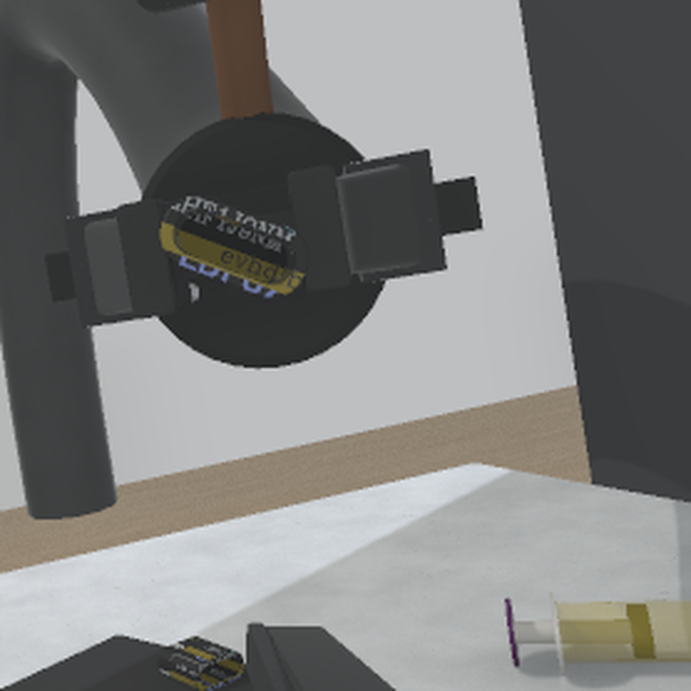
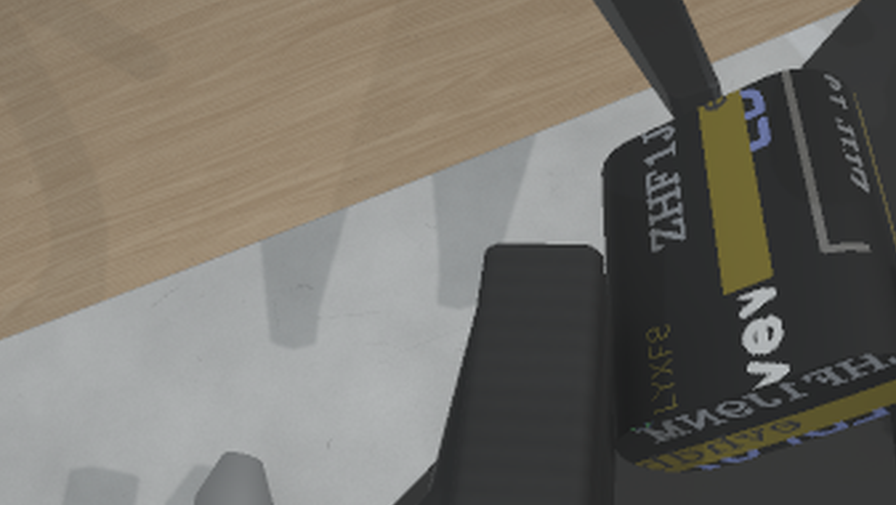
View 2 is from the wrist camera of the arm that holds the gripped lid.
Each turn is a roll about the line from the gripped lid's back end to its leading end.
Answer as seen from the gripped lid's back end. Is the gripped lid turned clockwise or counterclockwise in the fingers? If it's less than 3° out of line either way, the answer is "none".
counterclockwise
